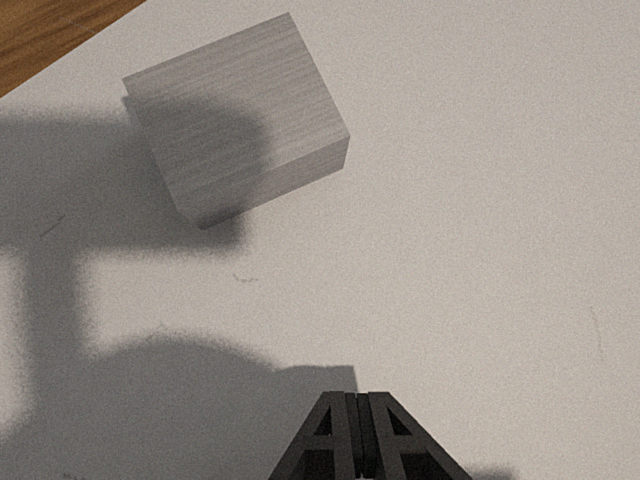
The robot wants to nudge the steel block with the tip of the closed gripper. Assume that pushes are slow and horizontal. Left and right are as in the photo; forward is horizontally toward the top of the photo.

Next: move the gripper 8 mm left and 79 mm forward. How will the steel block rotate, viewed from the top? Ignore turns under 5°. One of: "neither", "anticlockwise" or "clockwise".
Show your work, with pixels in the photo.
The push goes from [355, 402] to [317, 65].
In the photo, it goes mostly up.
The center of mass is at [242, 127]. Projected to the push's height, it's at [241, 122].
The push's line passes right of the center of mass.
Pushing up, right of the center of mass, turns it counterclockwise.
Answer: anticlockwise
